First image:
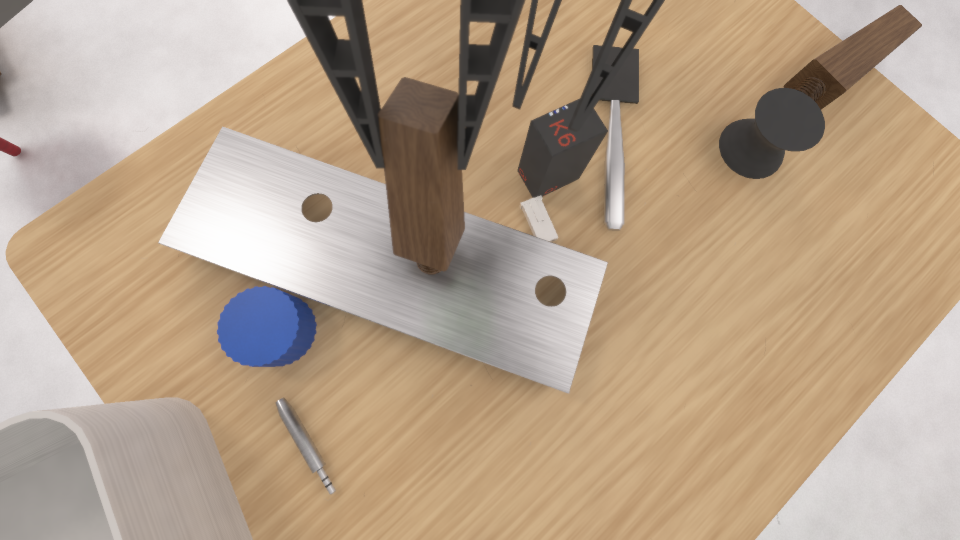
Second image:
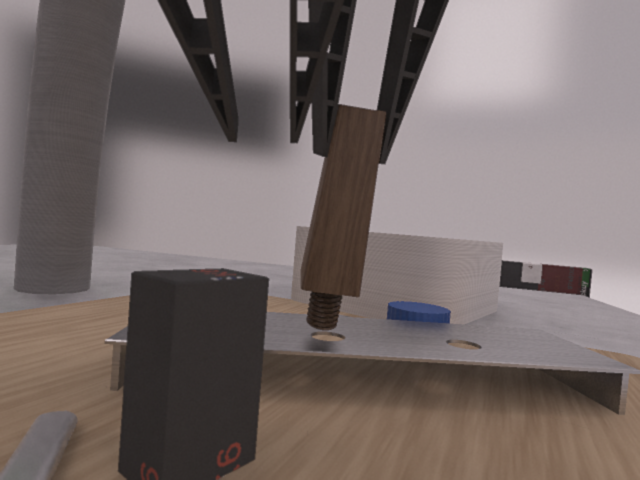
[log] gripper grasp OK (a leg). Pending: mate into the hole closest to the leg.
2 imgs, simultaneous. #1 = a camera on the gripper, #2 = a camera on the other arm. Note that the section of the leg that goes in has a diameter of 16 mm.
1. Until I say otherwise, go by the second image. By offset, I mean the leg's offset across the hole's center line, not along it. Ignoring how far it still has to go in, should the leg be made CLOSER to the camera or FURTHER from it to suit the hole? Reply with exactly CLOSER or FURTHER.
CLOSER

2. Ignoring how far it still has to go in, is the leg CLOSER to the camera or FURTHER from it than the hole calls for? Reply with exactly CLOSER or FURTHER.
FURTHER

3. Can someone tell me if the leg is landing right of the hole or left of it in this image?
It's landing left of it.

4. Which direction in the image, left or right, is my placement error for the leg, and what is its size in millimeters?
Left, 3.6 mm

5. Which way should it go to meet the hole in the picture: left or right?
Right

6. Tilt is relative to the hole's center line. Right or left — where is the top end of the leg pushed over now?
It is pushed over to the right.

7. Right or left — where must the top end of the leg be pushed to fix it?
It must be pushed to the left.

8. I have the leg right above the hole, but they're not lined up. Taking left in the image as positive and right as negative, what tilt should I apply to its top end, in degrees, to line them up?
5°

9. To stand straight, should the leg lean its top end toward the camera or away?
away

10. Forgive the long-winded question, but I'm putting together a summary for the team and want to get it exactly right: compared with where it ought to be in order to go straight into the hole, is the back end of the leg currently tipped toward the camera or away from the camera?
Toward

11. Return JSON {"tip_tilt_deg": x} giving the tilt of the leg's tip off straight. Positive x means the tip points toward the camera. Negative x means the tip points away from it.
{"tip_tilt_deg": -14}
